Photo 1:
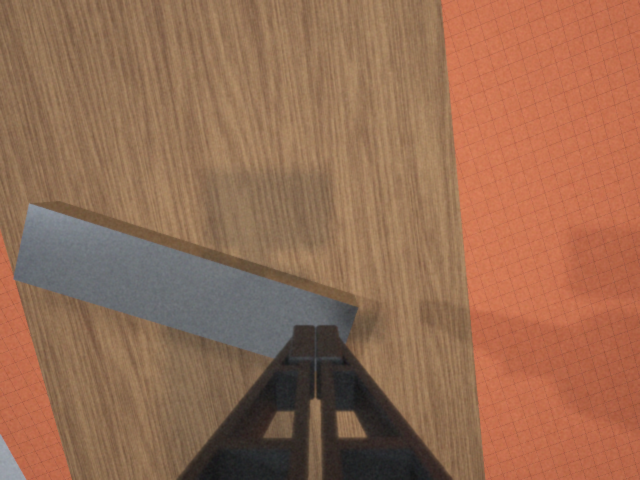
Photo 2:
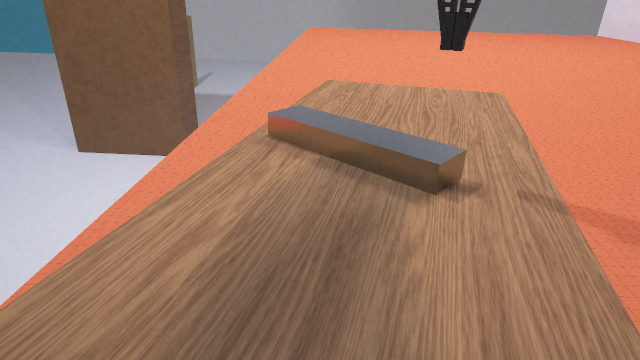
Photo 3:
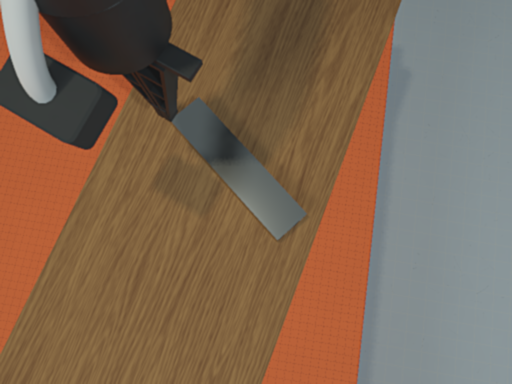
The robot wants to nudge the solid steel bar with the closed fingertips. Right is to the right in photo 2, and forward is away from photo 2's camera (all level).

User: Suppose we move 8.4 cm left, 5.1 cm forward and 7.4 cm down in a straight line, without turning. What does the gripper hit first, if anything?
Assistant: The solid steel bar
